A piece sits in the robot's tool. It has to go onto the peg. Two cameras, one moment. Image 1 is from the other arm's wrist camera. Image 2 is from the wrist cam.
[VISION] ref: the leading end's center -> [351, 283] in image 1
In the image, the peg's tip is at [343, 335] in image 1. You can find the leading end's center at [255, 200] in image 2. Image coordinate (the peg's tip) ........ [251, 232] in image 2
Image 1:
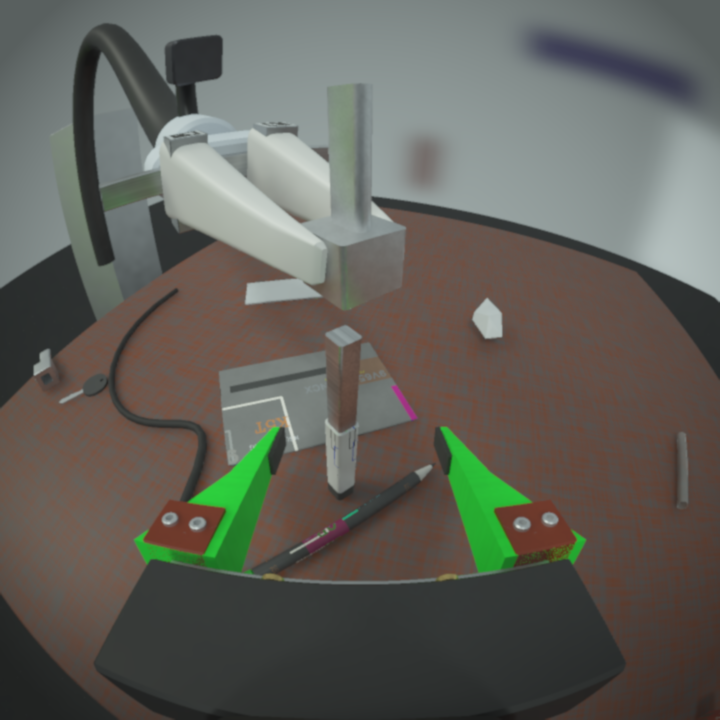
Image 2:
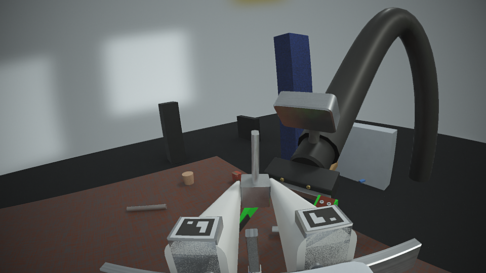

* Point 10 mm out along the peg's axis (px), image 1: [344, 312]
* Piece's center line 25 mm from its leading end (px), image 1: [350, 203]
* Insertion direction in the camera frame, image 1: [-0.05, 0.77, 0.64]
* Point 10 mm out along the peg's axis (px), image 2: [250, 223]
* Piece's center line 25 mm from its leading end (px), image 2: [255, 172]
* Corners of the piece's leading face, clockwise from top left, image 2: [241, 193], [267, 192], [270, 207], [241, 207]
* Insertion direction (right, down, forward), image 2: [0.09, 0.97, 0.24]
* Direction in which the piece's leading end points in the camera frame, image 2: [0.02, 0.97, 0.24]
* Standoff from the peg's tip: 27.0 mm
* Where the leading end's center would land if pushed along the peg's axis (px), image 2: [256, 225]
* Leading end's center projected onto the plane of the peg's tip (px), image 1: [348, 353]
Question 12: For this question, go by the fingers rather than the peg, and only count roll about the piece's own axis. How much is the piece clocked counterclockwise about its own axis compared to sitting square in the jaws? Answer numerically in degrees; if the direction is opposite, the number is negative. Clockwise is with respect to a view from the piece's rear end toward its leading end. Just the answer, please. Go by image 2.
-1
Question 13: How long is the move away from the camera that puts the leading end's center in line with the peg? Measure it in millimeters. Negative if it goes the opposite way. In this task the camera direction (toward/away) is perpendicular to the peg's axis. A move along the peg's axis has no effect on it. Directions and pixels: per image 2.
-9.6
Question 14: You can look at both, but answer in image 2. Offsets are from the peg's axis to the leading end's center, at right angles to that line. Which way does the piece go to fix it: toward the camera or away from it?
Toward the camera, 9.6 mm.
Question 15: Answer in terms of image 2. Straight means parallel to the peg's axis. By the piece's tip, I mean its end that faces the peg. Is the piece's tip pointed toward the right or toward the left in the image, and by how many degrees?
Toward the left, 4°
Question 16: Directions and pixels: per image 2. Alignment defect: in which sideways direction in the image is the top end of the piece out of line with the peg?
Right
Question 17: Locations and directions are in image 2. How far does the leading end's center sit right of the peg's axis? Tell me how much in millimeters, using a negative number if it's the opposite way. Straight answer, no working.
+5.1
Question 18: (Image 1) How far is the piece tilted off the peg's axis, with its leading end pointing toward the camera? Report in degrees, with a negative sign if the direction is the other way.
-2
